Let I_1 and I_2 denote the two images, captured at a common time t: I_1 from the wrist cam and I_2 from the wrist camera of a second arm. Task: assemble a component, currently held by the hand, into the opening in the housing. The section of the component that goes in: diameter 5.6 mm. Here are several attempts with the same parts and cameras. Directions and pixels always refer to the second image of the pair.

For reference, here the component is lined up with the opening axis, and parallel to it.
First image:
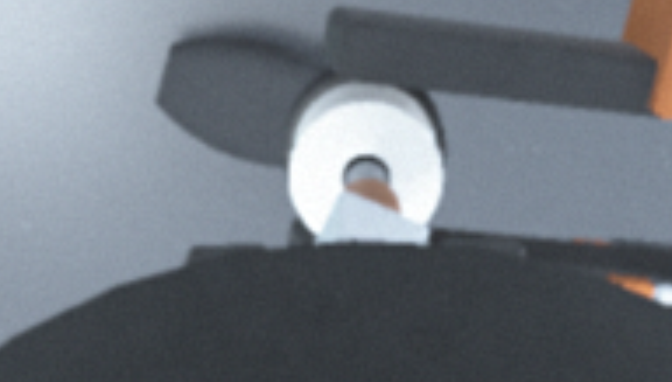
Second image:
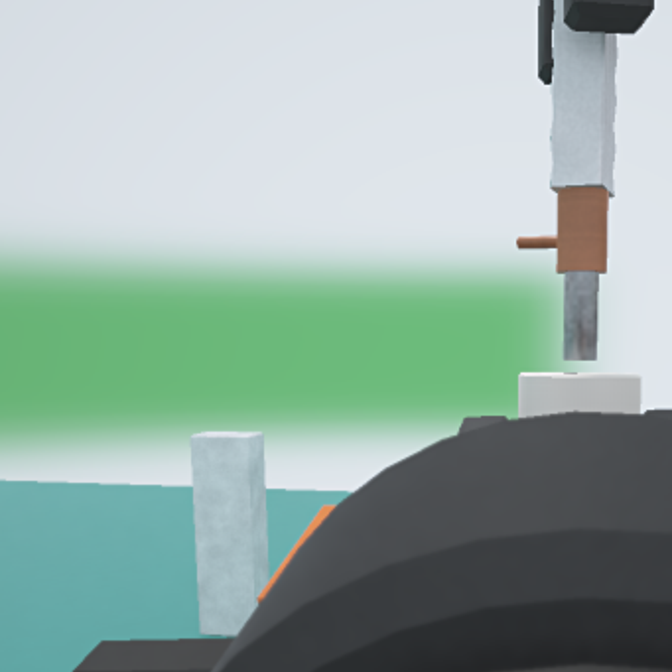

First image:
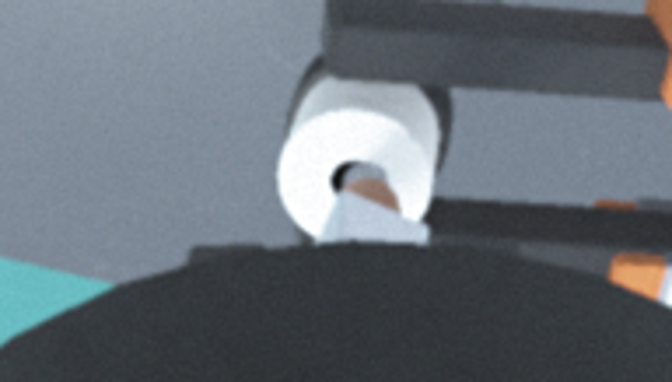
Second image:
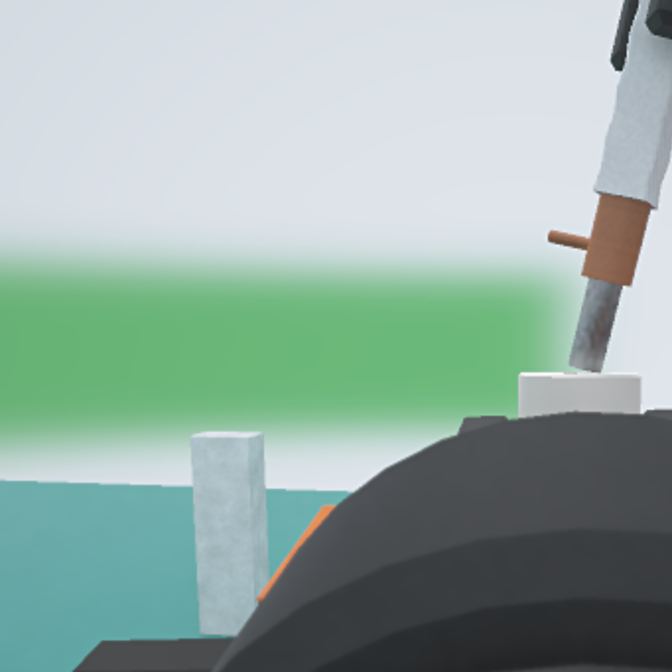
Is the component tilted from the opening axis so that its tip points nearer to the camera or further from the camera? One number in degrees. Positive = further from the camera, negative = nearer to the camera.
5.3

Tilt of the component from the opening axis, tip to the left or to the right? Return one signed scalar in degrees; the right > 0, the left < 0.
-12.7

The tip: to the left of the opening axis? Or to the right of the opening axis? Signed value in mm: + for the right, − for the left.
0.8

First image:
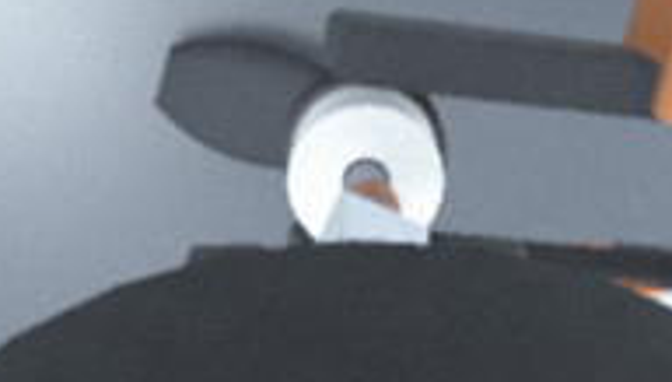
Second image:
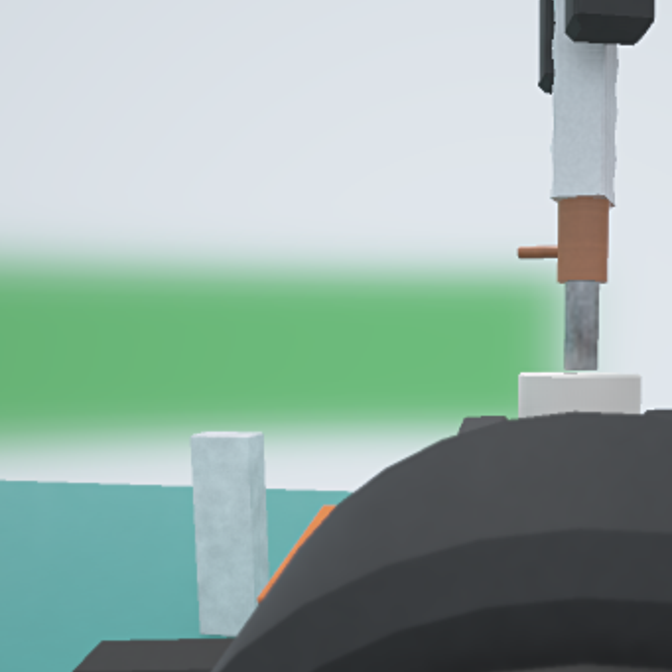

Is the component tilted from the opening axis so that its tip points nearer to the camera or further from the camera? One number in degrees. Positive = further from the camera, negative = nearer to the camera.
0.0

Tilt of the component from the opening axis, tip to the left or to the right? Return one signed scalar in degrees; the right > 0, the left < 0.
0.0

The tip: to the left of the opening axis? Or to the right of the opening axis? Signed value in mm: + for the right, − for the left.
0.2

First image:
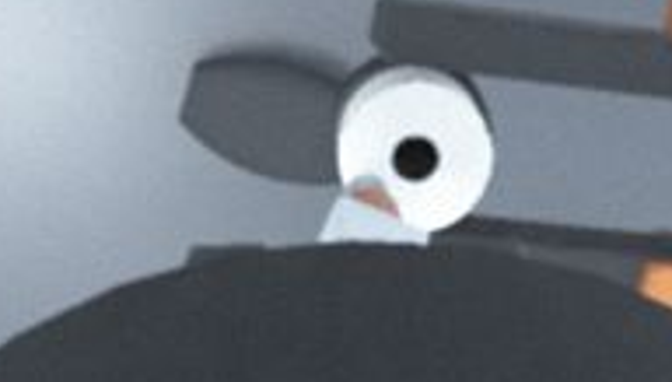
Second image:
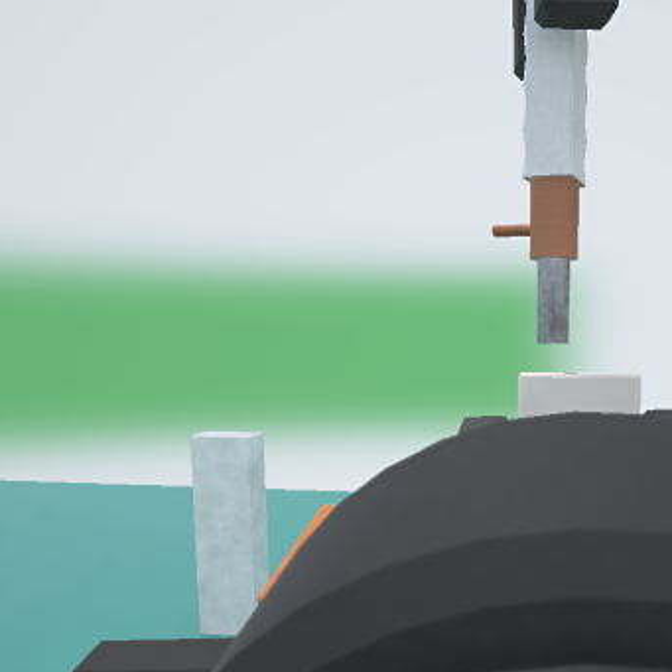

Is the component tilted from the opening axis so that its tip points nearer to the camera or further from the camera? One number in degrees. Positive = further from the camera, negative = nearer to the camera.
0.0

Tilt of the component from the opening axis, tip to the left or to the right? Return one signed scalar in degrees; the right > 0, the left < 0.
0.0

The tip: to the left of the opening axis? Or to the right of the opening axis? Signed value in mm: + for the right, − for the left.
-4.6
